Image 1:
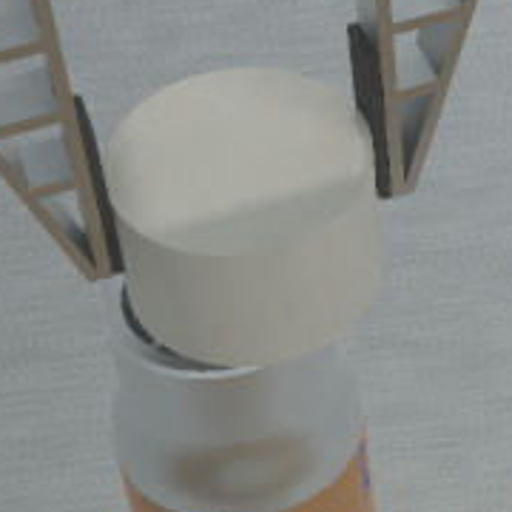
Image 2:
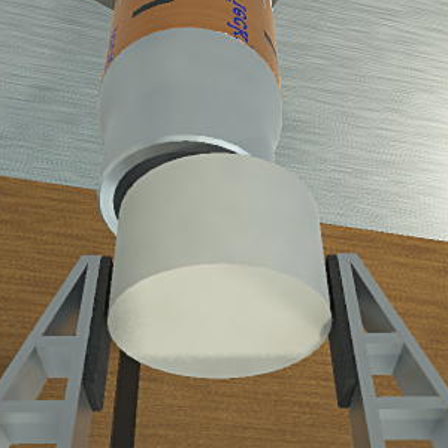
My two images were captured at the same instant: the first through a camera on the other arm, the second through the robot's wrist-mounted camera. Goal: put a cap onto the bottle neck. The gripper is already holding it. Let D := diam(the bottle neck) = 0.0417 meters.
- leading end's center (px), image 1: (254, 270)
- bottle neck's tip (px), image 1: (215, 289)
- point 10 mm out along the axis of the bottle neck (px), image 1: (208, 248)
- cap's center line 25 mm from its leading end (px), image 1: (239, 168)
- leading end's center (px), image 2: (218, 224)
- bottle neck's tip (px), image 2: (187, 208)
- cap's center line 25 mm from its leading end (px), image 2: (219, 317)
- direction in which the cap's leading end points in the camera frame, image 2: [-0.01, -0.81, 0.58]
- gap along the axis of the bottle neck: 4 mm
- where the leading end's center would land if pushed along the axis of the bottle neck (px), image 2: (218, 213)
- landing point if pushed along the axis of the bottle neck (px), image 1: (256, 284)

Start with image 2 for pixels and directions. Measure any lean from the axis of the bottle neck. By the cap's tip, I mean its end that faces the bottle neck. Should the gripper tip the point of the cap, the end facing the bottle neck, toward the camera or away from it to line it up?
Away from it

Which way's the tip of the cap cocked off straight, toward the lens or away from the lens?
Toward

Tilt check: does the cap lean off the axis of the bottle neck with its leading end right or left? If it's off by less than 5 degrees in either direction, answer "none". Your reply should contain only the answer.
none

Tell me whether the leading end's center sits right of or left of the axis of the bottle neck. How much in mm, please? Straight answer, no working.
right, 7 mm

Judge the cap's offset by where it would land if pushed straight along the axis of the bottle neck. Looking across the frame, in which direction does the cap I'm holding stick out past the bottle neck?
To the right.

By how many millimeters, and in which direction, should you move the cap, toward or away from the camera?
1 mm toward the camera

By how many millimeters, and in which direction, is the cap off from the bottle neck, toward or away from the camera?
1 mm away from the camera
